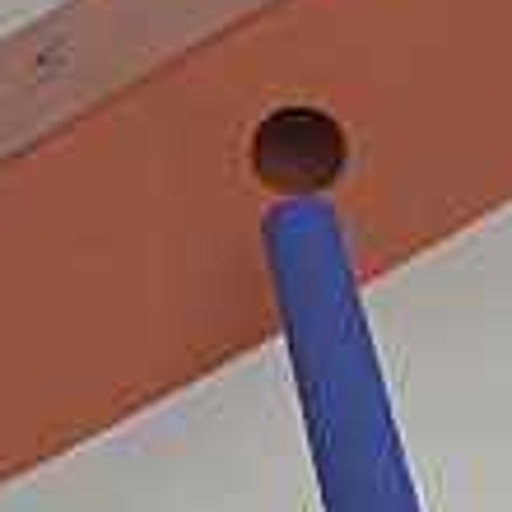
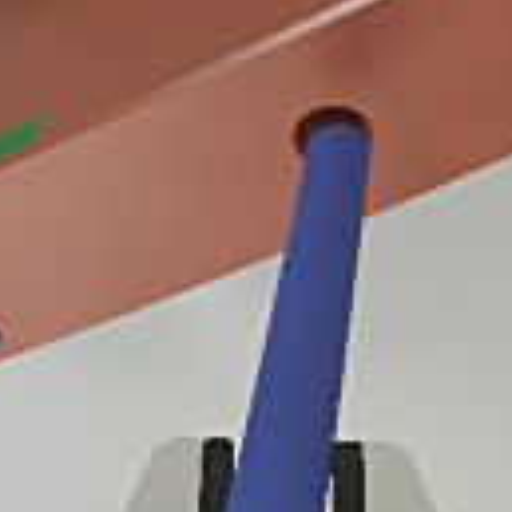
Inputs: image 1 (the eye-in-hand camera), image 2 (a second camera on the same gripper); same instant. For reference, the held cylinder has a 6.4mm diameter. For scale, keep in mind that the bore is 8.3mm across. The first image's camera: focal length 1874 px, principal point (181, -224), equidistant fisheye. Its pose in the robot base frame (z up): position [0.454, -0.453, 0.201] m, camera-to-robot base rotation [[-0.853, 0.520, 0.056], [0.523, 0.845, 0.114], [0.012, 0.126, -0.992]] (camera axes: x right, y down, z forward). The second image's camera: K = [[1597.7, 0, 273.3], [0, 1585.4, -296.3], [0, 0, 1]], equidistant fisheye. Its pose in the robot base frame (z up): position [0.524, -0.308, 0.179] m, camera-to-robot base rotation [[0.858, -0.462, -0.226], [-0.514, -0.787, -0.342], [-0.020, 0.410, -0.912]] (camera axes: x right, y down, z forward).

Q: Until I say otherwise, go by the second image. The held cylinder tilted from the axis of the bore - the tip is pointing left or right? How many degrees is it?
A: right, 4 degrees
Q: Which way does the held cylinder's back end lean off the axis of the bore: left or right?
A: left
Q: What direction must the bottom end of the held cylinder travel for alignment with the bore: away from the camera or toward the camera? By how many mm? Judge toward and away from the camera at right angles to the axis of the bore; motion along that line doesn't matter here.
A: away, 4 mm
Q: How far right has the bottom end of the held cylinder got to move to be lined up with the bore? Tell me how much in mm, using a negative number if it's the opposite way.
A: -1
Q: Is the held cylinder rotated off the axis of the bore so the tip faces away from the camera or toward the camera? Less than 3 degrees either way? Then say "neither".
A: away
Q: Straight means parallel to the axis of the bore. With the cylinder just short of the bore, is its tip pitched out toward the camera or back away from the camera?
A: Back away from the camera
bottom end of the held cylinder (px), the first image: (299, 225)
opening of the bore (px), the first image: (298, 153)
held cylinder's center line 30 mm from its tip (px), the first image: (364, 480)
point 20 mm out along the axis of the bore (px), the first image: (317, 237)
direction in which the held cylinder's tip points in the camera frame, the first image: [-0.10, -0.40, 0.91]
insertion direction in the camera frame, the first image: [-0.01, -0.13, 0.99]
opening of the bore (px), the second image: (333, 137)
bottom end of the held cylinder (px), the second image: (339, 153)
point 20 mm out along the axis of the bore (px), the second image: (336, 269)
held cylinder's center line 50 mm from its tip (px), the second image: (291, 424)
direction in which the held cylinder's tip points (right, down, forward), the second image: [0.10, -0.13, 0.99]
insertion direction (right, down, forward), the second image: [0.02, -0.41, 0.91]
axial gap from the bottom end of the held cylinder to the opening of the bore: 7 mm
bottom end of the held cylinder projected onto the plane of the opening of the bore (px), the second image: (338, 109)
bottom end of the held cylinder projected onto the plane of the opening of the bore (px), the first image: (293, 195)
